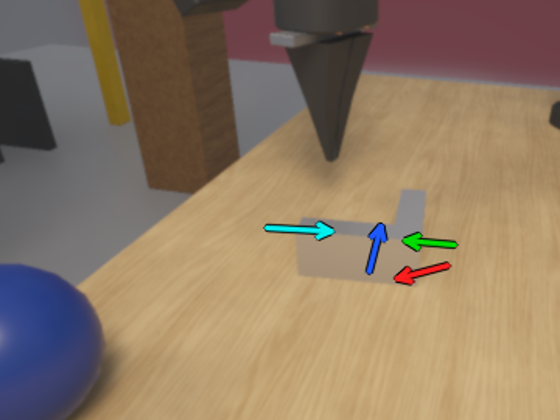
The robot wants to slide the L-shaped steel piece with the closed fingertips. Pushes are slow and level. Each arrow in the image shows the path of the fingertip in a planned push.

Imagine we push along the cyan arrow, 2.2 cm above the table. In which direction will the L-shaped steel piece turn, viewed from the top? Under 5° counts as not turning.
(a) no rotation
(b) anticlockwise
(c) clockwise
a
